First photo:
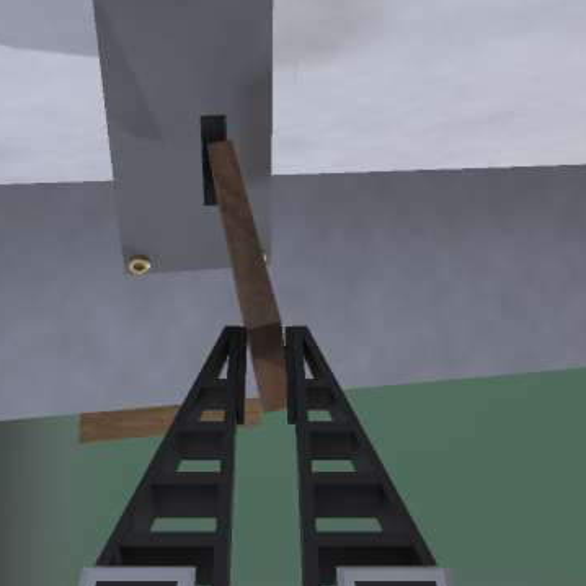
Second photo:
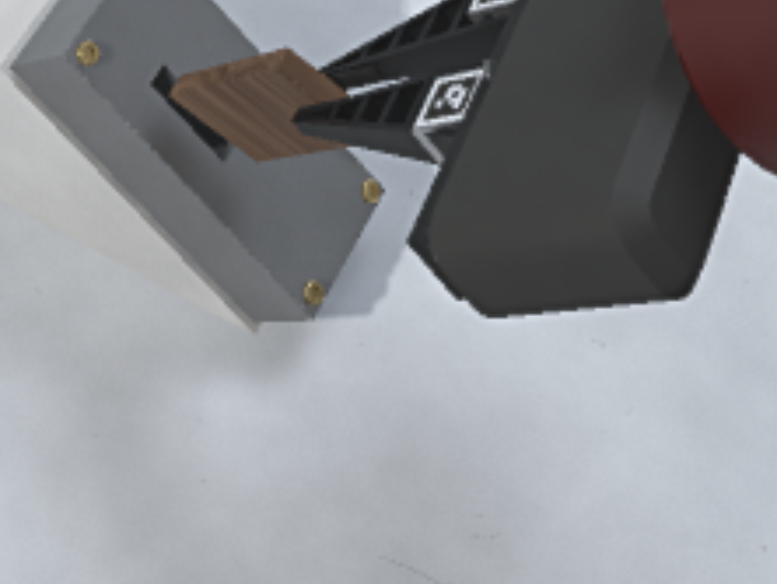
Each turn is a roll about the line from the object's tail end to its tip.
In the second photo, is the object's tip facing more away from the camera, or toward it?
away

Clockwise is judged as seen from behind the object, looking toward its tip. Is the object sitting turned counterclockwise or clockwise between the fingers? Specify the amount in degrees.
5° counterclockwise

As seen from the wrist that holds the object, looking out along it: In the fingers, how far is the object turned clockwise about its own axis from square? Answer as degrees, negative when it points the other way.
-5

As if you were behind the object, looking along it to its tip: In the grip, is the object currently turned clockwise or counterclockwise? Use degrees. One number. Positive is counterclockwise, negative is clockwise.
5

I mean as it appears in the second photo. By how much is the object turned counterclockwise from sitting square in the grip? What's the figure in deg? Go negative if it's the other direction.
5

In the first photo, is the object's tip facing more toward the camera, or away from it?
away
